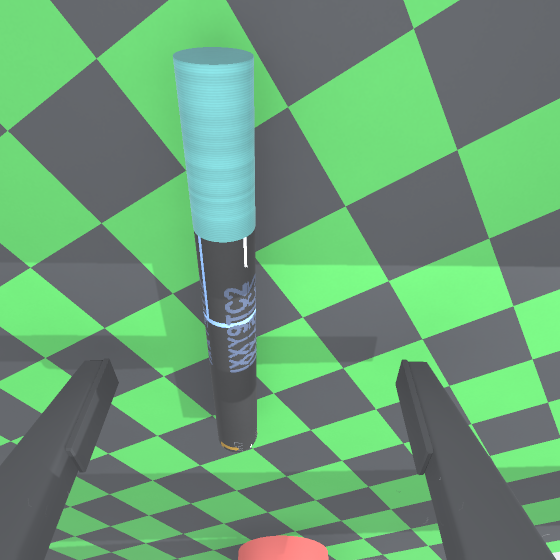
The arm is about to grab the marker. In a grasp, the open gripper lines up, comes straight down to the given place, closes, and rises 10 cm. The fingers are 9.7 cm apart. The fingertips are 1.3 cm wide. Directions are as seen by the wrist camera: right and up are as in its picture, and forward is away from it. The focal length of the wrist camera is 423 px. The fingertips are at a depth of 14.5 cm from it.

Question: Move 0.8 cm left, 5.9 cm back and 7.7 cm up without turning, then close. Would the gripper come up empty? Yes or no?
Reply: No
